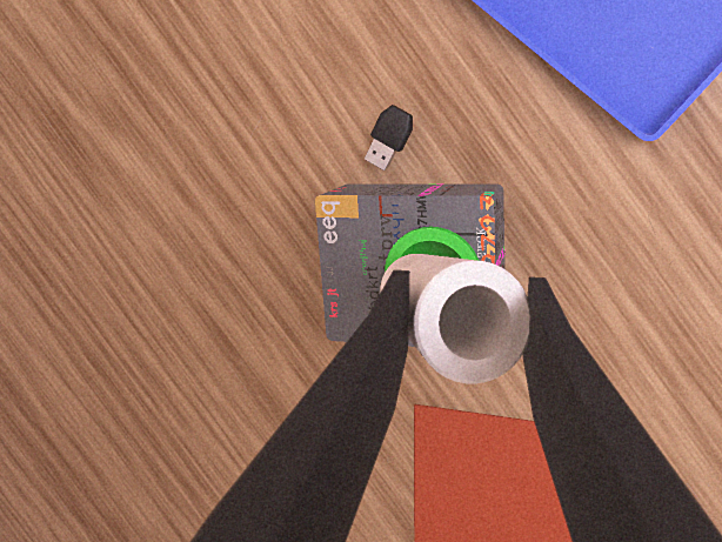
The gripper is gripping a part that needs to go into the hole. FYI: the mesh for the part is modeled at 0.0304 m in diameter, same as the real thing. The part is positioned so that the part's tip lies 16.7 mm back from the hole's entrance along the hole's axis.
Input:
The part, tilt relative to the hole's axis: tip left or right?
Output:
left
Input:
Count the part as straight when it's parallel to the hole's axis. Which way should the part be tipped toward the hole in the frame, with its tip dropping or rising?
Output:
rising
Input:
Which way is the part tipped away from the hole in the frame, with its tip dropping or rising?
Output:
dropping
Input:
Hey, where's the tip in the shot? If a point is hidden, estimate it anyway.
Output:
(416, 290)
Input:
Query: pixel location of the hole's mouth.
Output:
(431, 276)
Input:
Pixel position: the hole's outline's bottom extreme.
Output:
(431, 311)
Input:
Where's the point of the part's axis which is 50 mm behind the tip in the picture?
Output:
(438, 302)
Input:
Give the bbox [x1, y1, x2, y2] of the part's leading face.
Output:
[380, 253, 452, 326]
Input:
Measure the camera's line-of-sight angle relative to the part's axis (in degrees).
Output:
10°
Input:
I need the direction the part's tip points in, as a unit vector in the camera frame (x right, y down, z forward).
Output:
[-0.20, 0.07, 0.98]
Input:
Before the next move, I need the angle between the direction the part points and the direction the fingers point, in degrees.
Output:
23°
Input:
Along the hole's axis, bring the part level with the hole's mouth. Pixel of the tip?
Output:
(427, 277)
